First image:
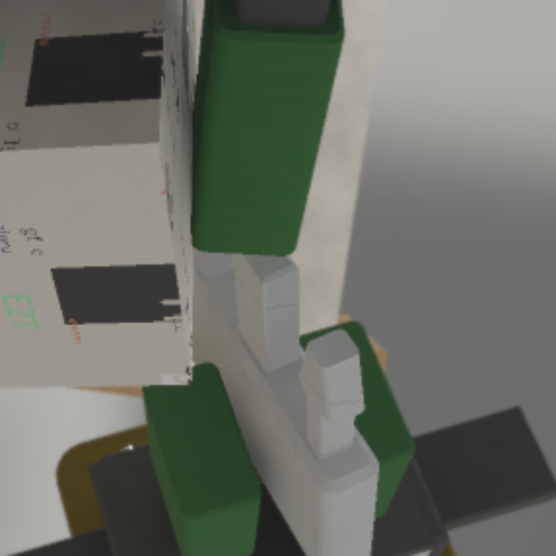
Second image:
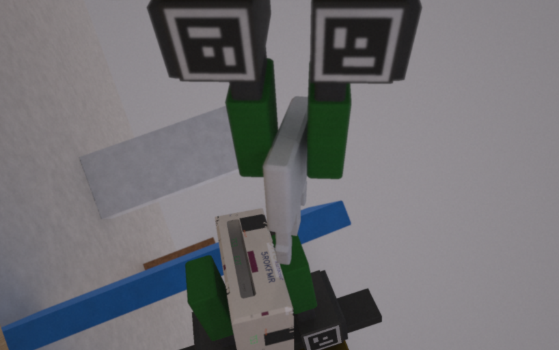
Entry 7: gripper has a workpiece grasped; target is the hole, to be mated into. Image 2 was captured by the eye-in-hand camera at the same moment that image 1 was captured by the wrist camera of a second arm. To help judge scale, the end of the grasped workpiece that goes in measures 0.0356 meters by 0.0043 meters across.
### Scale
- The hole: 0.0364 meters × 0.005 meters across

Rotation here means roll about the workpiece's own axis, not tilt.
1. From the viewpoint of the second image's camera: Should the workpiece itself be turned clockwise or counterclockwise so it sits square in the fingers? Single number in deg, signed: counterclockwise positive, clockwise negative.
8
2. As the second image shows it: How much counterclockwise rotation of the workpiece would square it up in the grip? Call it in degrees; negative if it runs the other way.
8
